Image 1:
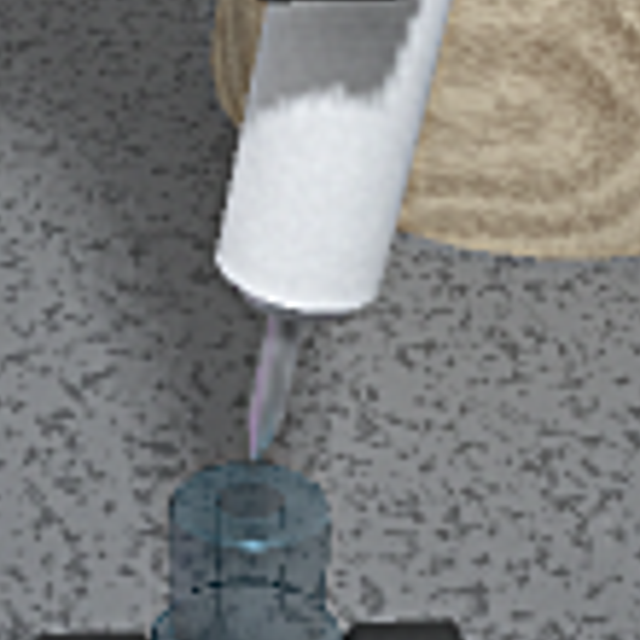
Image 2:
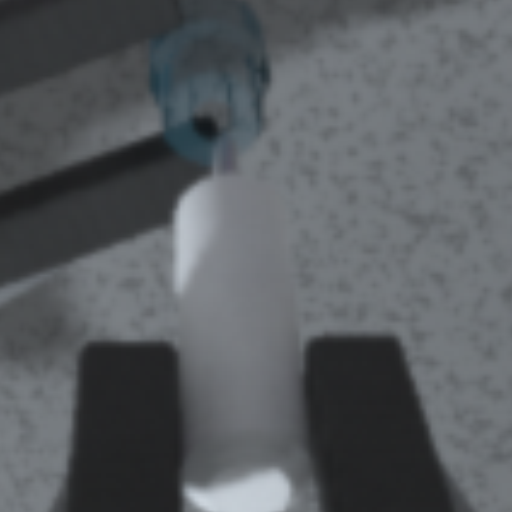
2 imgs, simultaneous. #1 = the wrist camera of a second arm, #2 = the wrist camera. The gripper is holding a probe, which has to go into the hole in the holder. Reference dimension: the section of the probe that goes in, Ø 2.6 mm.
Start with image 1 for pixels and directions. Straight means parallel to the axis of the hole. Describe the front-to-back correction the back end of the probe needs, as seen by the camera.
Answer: Leaning away from the camera
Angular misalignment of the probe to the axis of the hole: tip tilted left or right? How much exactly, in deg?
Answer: Left, 10 degrees
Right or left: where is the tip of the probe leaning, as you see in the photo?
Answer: left
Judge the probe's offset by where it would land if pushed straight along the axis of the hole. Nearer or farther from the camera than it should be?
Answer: farther
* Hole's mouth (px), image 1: (250, 500)
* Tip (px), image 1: (254, 462)
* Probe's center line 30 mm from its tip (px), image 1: (343, 71)
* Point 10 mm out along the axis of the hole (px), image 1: (253, 375)
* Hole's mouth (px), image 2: (213, 120)
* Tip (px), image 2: (225, 128)
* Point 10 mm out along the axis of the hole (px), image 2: (216, 160)
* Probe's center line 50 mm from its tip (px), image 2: (247, 473)
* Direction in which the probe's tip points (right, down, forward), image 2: [-0.04, -0.58, 0.81]
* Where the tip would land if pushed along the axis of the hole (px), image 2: (224, 119)
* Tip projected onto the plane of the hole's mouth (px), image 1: (253, 491)
